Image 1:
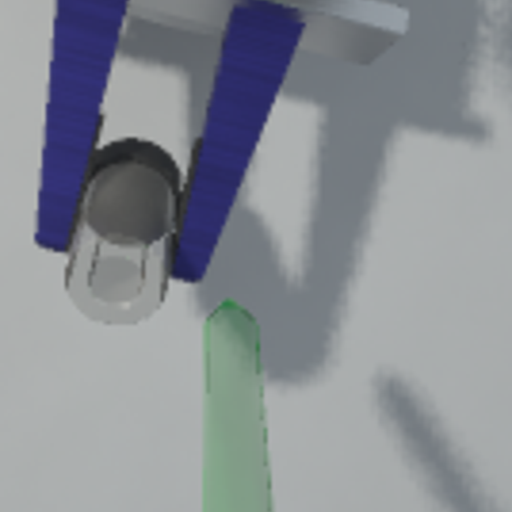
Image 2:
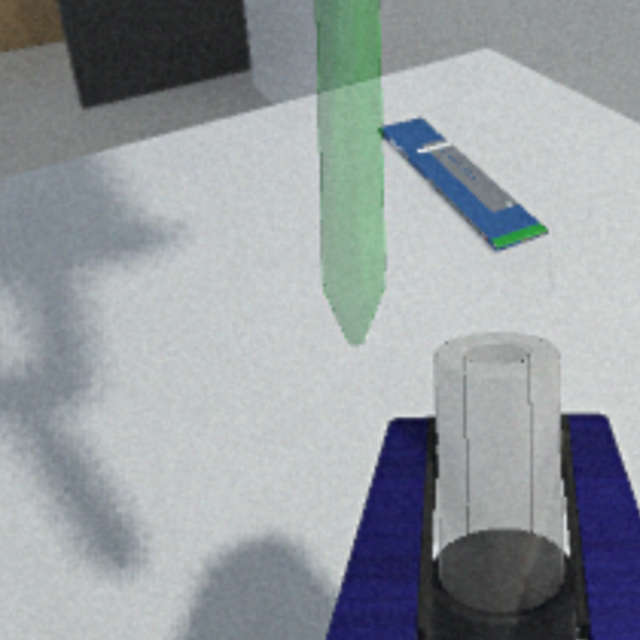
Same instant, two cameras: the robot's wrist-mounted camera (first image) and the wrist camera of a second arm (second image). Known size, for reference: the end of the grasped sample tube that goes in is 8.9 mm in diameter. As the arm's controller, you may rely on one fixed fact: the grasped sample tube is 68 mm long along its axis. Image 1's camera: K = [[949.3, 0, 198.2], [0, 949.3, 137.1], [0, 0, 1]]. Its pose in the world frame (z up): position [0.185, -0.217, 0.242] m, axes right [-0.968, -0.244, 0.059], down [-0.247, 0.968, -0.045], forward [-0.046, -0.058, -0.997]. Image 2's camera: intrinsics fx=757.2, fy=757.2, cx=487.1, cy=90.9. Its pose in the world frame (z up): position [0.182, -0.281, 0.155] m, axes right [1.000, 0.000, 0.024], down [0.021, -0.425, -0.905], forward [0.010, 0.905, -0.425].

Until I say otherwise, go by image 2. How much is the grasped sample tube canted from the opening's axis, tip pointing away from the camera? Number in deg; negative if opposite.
0.0
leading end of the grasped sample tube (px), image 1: [229, 303]
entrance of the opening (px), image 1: [116, 282]
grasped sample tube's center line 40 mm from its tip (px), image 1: [236, 466]
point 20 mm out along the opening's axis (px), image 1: [104, 350]
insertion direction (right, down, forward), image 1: [0.01, -0.38, 0.92]
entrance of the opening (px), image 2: [496, 351]
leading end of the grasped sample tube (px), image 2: [355, 343]
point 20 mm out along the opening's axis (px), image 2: [493, 212]
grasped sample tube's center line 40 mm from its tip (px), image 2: [349, 58]
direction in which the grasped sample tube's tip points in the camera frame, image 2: [0.02, 1.00, 0.00]
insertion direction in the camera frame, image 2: [0.02, 1.00, 0.00]
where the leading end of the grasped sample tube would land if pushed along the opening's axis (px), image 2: [356, 360]
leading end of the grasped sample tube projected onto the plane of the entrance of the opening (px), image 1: [229, 296]
